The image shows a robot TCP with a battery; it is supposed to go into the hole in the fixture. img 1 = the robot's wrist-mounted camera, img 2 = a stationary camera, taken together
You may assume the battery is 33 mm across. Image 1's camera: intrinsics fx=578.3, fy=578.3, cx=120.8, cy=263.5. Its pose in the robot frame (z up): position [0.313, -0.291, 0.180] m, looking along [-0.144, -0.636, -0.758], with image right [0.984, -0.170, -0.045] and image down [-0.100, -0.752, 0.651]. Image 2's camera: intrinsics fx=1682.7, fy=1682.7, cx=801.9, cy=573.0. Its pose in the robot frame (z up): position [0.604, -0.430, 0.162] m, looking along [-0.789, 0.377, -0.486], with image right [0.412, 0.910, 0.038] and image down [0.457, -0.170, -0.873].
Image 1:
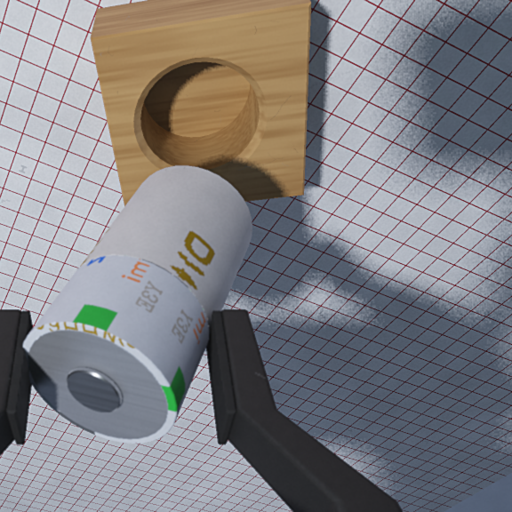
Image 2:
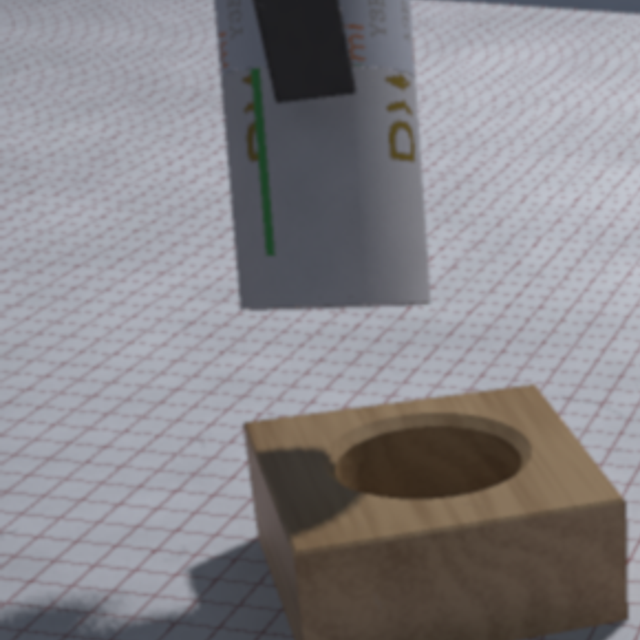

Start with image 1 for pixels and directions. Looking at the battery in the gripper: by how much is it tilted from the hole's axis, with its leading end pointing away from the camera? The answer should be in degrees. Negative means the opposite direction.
+4.7
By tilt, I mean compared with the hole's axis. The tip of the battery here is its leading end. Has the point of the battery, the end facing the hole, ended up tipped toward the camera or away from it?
Away from it
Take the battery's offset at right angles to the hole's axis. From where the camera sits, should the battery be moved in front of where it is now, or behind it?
in front
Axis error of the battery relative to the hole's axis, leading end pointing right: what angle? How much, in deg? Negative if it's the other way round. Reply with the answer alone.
+20.0
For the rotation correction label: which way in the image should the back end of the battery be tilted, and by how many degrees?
Right, 20.0°
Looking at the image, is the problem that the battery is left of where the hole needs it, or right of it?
It's left of it.
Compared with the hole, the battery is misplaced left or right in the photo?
Left
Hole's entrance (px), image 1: (199, 122)
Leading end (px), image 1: (191, 220)
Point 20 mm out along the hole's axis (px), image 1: (204, 158)
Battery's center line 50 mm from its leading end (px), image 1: (117, 348)
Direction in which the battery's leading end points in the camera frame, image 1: [0.39, -0.59, 0.71]
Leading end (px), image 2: (336, 307)
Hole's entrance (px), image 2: (428, 453)
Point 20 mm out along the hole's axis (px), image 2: (421, 354)
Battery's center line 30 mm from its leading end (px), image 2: (323, 135)
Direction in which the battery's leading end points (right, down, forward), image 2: [0.03, 0.99, 0.16]
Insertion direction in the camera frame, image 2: [-0.04, 0.87, 0.49]
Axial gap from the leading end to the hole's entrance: 28.6 mm
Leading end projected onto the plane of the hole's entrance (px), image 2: (351, 453)
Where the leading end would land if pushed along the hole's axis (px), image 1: (187, 164)
